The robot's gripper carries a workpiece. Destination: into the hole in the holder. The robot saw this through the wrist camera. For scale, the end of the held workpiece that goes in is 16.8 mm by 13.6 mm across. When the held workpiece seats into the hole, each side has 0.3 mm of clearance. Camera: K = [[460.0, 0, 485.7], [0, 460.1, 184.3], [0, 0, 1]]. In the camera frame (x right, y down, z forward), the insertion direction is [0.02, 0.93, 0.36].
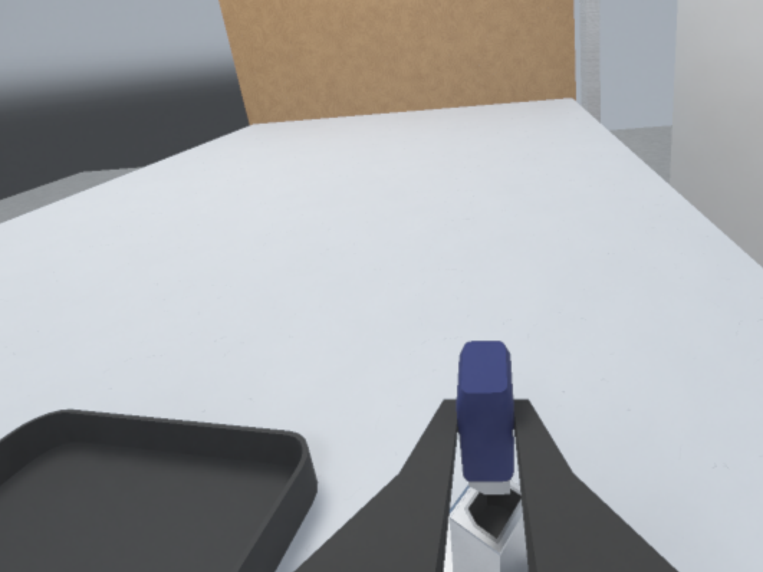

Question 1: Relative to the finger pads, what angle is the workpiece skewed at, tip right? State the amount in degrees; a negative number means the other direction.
+2
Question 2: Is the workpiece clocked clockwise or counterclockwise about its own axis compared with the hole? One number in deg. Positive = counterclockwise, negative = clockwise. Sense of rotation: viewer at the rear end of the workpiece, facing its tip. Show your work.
Across its tip, its midline runs from (469, 469) to (508, 468)
Matched to the hole, that would run from (473, 457) to (506, 479)
So it's rolled about 34° counterclockwise
Answer: +34
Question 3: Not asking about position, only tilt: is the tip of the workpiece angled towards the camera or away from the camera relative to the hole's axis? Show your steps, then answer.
If it were straight, the workpiece would be seen about 37° from end-on
It's seen about 30° from end-on
Its rear end leans 37 - 30 = 7° towards the camera, so its tip points away from the camera
Answer: away
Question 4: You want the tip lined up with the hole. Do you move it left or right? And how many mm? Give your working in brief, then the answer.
Tip at (489, 468), hole at (493, 505)
Gap along the axis ≈ 17.4 mm
Pushed straight in, it lands at (489, 503)
Its miss has a component of 3.7 px left
Scale that way ≈ 2.8 px/mm
Offset = 3.7 / 2.8 = 1.3 mm
Answer: right, 1.3 mm
